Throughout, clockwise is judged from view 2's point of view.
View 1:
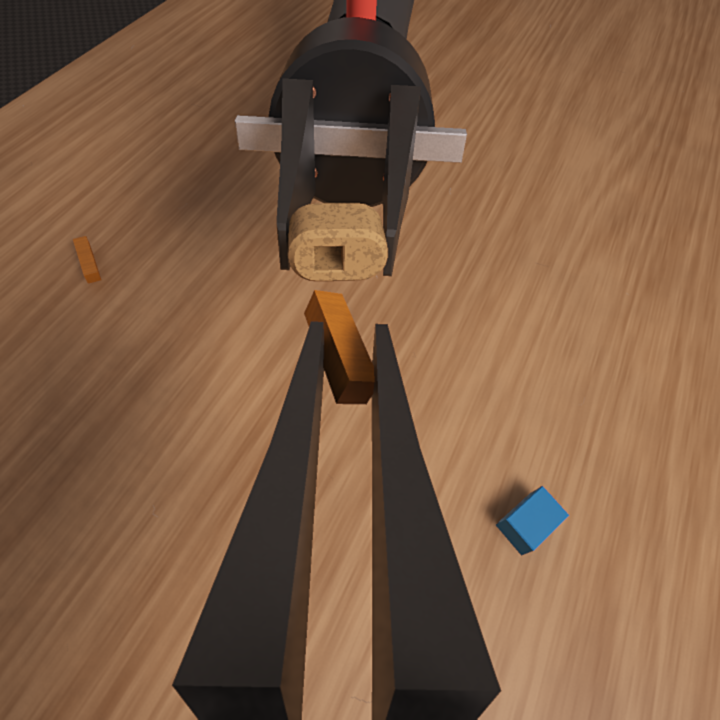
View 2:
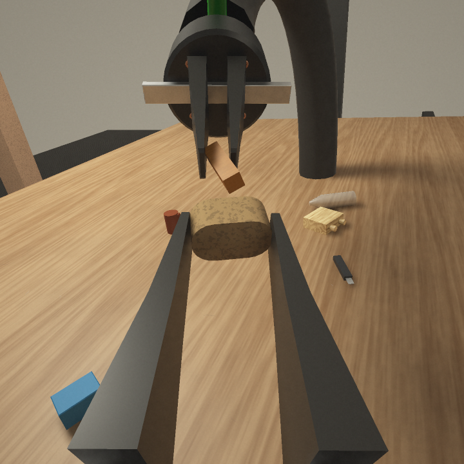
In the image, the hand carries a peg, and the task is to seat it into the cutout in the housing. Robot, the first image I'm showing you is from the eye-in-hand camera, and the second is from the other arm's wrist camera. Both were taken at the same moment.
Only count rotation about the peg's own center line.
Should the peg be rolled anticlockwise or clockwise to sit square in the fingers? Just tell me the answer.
clockwise
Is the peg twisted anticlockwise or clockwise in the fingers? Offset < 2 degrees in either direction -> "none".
anticlockwise
